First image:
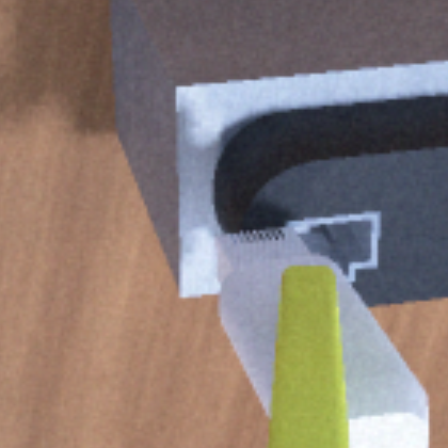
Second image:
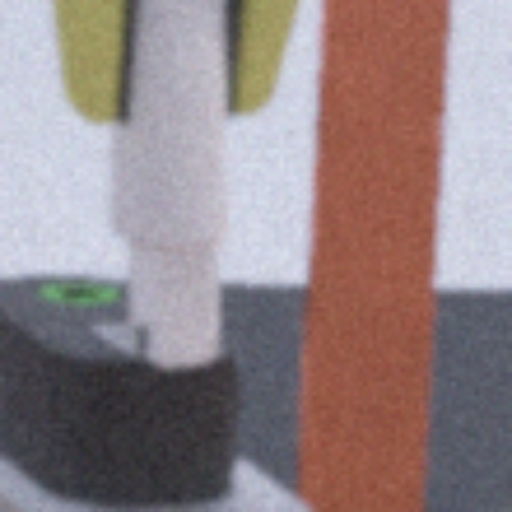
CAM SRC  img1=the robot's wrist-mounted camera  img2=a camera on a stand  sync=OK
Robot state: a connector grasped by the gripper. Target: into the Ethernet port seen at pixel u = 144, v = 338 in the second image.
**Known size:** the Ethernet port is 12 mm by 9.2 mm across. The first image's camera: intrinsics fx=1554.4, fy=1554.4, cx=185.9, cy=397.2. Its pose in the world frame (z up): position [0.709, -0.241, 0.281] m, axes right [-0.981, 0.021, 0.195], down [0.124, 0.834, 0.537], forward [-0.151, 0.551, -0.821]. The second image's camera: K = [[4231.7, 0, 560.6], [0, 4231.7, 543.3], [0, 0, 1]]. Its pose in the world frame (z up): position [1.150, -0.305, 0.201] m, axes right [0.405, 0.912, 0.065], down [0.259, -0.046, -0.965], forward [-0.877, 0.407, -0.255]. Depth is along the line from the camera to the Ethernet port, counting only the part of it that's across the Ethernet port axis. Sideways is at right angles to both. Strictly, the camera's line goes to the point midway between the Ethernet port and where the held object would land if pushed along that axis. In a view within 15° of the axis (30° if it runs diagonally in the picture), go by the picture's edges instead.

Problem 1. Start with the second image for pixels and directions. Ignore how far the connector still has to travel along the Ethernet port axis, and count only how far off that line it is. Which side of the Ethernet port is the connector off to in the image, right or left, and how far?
Right, 3 mm
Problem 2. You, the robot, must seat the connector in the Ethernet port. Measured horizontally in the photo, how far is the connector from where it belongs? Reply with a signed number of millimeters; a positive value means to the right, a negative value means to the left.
+3 mm
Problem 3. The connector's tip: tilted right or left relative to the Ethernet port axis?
right
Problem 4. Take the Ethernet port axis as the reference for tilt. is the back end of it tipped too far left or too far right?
left
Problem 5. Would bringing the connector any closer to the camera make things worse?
Yes
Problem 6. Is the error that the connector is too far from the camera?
No
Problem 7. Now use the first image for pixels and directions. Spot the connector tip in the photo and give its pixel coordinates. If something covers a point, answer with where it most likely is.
[253, 251]
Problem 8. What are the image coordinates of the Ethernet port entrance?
[332, 244]
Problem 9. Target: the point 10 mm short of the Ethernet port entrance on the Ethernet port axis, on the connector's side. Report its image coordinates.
[351, 276]
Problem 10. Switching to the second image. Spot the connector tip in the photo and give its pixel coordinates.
[170, 355]
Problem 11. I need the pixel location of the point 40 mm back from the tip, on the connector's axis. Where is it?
[165, 36]
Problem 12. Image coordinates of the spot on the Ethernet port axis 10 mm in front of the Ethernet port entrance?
[147, 260]
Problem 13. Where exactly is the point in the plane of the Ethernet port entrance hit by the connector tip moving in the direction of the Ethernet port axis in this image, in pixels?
[170, 358]
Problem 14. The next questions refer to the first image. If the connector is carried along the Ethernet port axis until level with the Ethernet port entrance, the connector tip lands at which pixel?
[253, 249]
